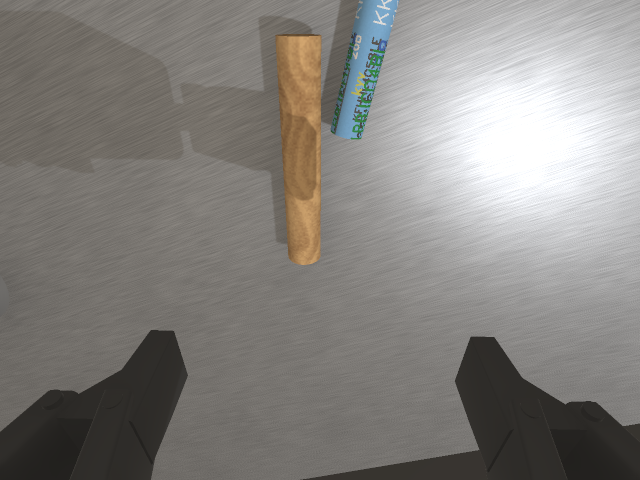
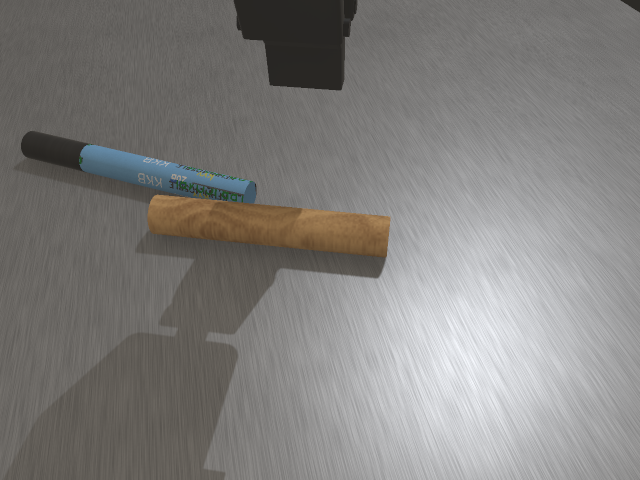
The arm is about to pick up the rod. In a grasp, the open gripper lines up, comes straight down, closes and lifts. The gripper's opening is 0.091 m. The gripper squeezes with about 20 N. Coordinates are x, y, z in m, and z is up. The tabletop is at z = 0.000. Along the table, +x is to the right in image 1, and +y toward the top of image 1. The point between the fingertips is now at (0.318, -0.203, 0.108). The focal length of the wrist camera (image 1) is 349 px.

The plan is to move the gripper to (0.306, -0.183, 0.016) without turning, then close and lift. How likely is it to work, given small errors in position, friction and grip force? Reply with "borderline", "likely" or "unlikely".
borderline
